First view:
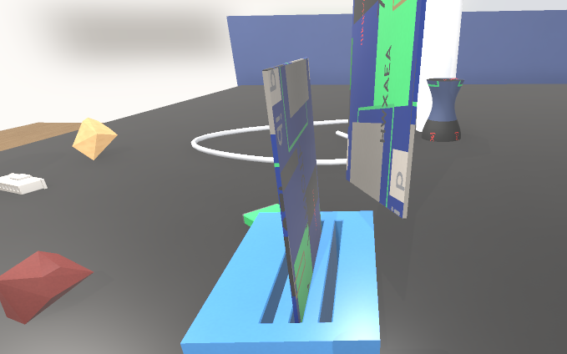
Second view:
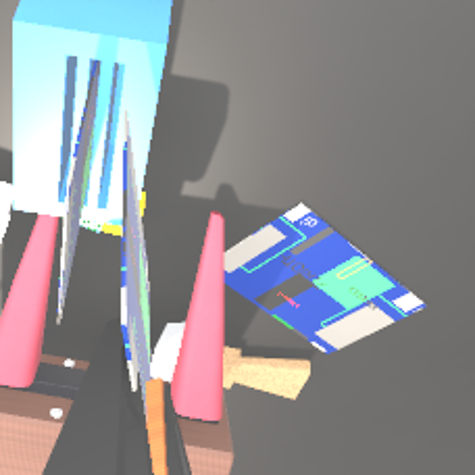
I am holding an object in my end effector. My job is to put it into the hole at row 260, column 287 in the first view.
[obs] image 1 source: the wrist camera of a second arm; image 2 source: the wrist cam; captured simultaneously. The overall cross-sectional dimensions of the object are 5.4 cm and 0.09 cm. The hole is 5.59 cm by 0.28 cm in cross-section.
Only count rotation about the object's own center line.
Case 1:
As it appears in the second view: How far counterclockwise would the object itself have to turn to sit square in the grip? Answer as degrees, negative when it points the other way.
17
